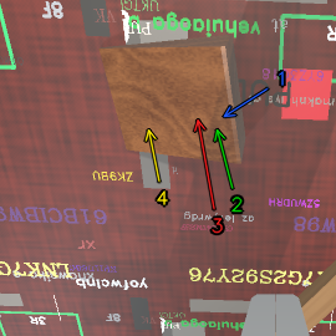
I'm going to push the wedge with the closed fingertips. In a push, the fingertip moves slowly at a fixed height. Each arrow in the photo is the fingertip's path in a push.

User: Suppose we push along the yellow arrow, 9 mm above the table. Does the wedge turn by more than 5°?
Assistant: Yes.

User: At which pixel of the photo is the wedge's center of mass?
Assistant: (190, 99)

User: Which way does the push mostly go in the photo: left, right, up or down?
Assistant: up

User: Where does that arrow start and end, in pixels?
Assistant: From (159, 181) to (148, 130)
